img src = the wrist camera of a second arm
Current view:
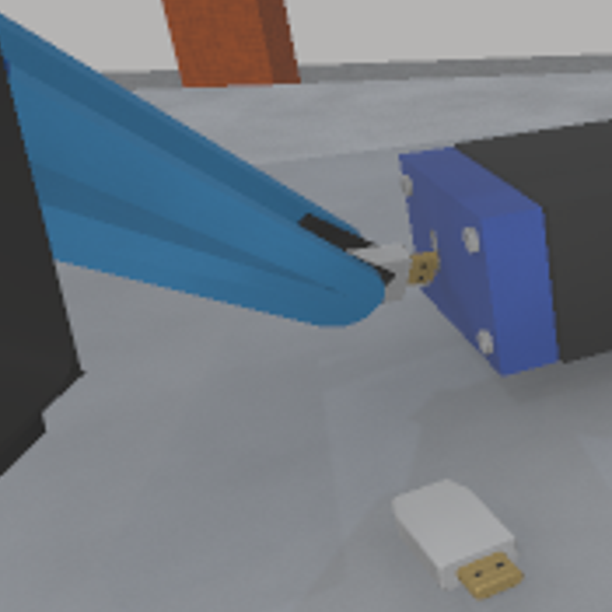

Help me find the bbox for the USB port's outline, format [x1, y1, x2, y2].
[431, 232, 440, 270]

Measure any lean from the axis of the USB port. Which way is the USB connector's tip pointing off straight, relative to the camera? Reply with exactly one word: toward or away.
away

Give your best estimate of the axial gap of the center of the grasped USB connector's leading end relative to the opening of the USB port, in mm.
0.8 mm

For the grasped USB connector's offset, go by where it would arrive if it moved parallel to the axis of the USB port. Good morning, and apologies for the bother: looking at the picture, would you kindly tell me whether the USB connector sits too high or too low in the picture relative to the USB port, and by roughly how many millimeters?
Too low, by 3.0 mm

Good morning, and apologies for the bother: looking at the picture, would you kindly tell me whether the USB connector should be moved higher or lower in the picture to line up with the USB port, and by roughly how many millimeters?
Higher, by 3.0 mm

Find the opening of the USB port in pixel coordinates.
(435, 251)

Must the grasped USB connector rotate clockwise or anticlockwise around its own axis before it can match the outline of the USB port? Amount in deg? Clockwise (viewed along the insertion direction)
Hard to tell from this view: probably between 14 degrees anticlockwise and 56 degrees anticlockwise. I'd look again from closer, or from another side.

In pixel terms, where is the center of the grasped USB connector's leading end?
(434, 266)

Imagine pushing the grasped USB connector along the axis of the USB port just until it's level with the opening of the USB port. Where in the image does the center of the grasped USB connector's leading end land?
(437, 265)

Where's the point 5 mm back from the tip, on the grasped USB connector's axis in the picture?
(412, 269)

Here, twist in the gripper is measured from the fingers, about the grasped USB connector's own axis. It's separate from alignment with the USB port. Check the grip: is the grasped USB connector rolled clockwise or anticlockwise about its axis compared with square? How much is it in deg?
Can't tell exactly from this view: somewhere between 16 degrees clockwise and 26 degrees anticlockwise. A closer look or another angle would help.

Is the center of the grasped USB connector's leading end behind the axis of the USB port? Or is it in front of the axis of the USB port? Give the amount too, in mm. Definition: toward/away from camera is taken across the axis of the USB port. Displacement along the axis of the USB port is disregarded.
Unclear from this view: probably between 3.0 mm in front and 10.0 mm behind. I'd look again from closer, or from another side.

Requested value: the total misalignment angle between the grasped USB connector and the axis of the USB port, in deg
10 degrees
